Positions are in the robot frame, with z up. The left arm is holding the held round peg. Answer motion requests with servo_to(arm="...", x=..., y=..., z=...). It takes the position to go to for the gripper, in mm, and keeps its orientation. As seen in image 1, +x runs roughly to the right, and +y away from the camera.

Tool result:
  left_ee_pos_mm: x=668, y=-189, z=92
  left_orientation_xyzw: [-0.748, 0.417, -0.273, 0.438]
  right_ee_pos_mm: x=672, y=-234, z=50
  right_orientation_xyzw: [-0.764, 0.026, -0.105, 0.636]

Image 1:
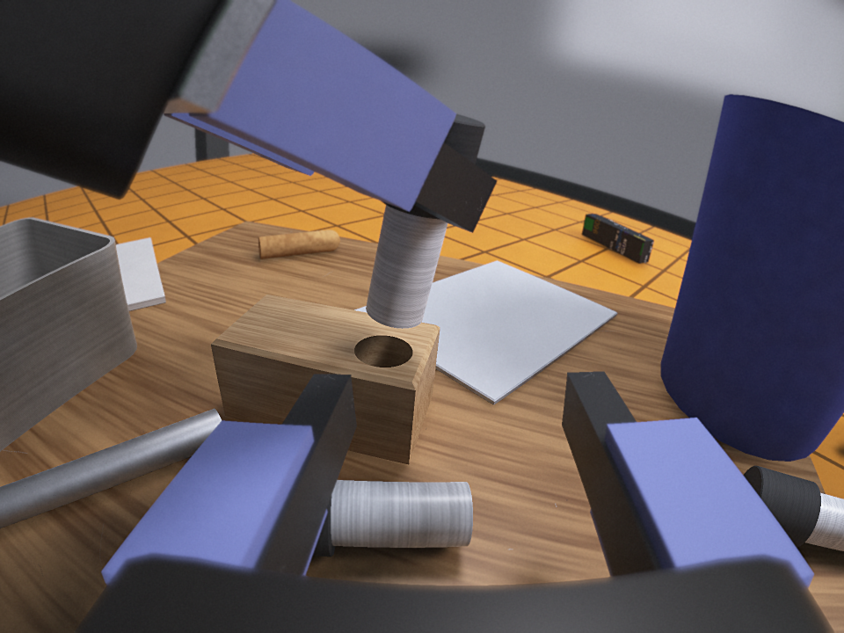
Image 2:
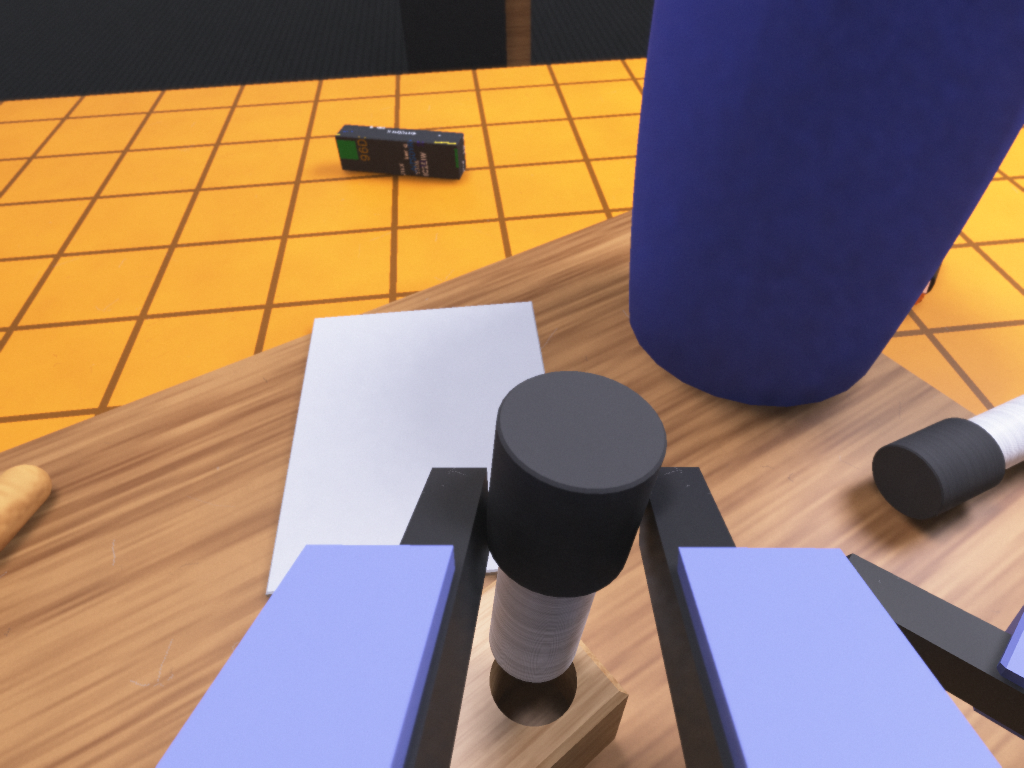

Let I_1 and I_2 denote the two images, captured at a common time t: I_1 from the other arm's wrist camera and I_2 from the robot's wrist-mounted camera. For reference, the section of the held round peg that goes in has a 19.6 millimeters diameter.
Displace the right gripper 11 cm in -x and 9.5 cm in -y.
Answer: servo_to(arm="right", x=562, y=-329, z=50)
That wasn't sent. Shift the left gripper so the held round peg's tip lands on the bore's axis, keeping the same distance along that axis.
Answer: servo_to(arm="left", x=665, y=-191, z=92)
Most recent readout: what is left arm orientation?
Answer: [-0.748, 0.417, -0.273, 0.438]
